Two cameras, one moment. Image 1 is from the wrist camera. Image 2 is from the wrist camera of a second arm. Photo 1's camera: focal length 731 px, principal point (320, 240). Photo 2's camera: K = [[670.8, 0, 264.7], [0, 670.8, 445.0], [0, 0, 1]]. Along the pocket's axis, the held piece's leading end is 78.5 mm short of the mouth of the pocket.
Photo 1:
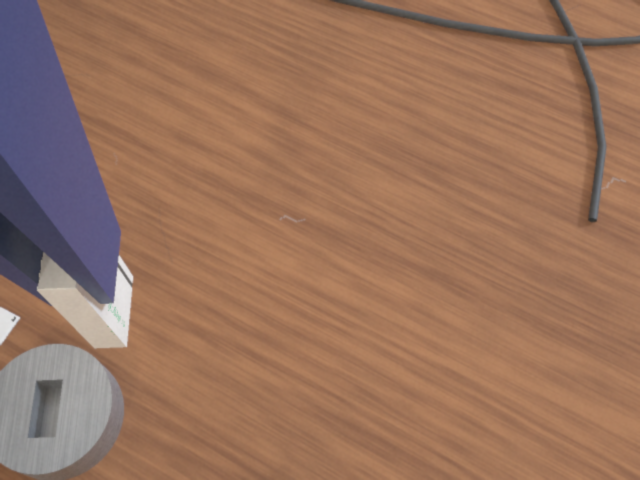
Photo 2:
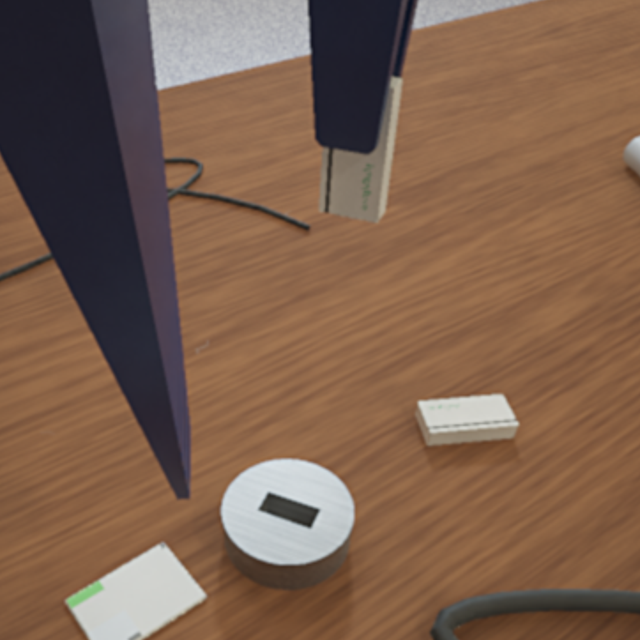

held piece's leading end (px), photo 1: (114, 311)
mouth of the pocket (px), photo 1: (45, 408)
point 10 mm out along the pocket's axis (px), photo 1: (33, 400)
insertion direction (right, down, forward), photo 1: [0.03, 0.44, 0.90]
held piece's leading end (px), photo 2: (351, 211)
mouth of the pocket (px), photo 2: (289, 509)
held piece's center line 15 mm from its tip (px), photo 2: (357, 156)
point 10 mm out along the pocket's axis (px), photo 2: (289, 489)
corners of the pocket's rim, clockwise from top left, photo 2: (267, 490), (321, 508), (311, 529), (256, 510)
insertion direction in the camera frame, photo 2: [0.00, 0.69, 0.73]
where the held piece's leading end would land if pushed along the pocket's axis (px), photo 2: (332, 418)
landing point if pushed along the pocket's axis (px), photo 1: (183, 398)
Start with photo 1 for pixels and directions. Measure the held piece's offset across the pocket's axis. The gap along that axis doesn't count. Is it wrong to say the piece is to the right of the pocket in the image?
No
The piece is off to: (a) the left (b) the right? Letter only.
b
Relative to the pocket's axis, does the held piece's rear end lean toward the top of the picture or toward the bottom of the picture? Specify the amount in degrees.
0°
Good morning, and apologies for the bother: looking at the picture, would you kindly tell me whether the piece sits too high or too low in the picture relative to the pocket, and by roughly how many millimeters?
Too high, by 3 mm
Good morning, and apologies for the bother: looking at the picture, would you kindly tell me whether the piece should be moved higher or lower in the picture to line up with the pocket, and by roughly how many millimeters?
Lower, by 3 mm
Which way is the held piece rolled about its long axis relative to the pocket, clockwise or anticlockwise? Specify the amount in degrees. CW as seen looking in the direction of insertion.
0°
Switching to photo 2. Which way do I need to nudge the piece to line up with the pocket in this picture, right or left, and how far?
Left, 12 mm
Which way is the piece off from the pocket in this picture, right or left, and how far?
Right, 12 mm
